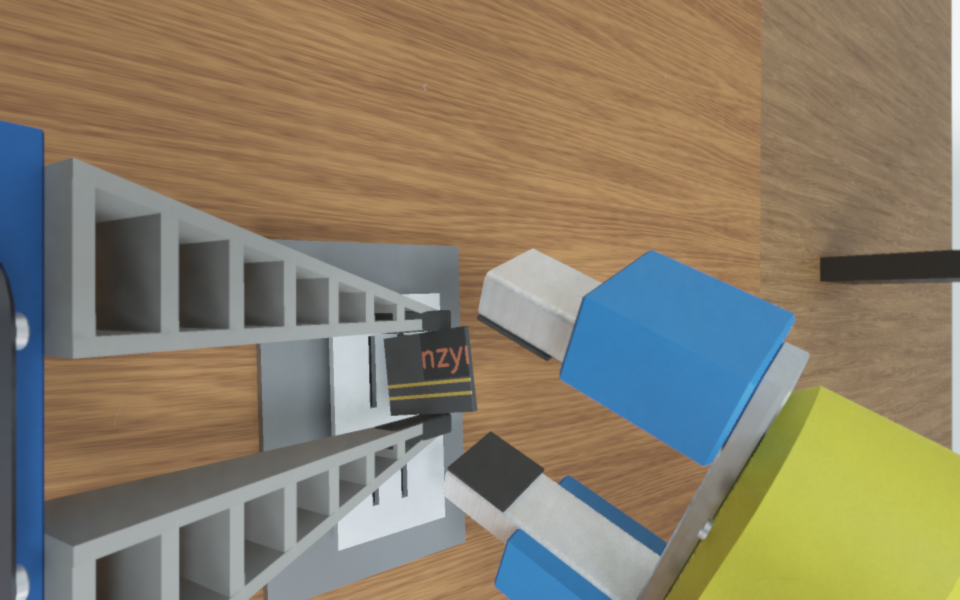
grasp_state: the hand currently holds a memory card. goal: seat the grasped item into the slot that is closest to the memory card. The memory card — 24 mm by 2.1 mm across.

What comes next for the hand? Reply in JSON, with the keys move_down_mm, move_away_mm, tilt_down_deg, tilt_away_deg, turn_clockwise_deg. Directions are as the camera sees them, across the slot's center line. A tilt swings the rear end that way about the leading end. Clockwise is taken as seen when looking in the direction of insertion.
{"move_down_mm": -0.6, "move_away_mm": 3.5, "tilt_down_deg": 12, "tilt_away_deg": -14, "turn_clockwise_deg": -2}
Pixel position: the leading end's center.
[388, 376]
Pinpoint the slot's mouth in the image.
[372, 371]
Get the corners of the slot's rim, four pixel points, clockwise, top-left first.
[367, 336], [375, 335], [376, 407], [369, 408]
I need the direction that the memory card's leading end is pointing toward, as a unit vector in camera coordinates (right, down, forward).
[-0.81, 0.15, 0.56]
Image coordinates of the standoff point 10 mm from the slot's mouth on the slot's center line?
[387, 374]
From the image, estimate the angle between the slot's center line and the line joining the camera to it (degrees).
29 degrees
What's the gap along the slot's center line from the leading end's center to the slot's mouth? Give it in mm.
17.2 mm
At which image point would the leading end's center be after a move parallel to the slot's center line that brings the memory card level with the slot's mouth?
[362, 371]
